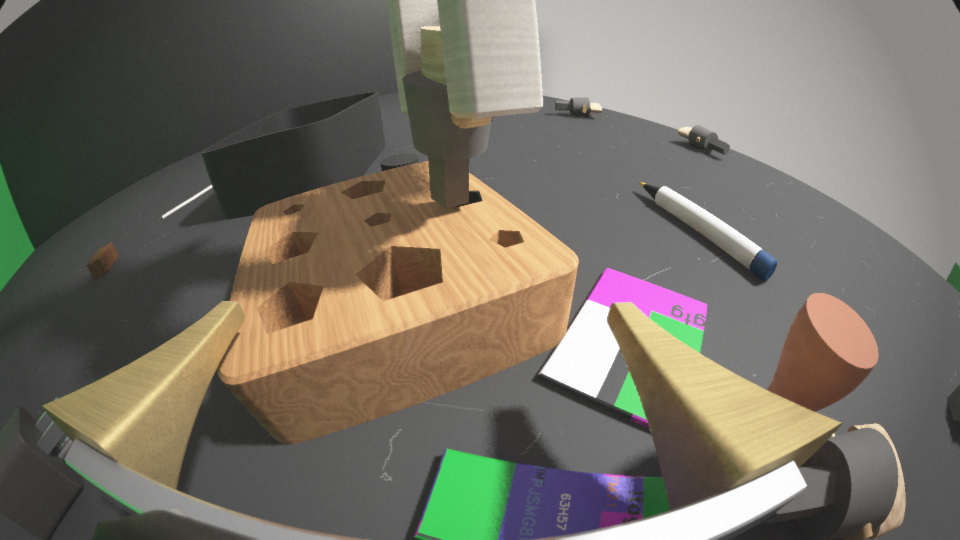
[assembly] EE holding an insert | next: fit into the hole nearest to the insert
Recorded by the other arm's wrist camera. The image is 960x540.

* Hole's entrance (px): [462, 197]
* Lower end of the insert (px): [451, 197]
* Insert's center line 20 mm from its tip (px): [449, 146]
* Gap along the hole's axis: 0.4 cm
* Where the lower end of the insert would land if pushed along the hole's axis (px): [451, 207]
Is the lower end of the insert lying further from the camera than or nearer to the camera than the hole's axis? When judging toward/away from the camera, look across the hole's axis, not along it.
Nearer
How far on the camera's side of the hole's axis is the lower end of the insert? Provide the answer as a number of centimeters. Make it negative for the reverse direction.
0.8
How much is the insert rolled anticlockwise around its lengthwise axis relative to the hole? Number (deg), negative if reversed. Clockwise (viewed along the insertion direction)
0
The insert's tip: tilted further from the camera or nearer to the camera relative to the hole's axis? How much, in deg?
Further, 7 deg
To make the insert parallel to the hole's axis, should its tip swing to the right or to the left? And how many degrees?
Right, 3 deg
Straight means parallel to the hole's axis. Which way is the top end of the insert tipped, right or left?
It's tipped right.
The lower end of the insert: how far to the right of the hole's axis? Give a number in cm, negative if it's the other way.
-0.4
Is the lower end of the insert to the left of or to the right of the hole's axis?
Left
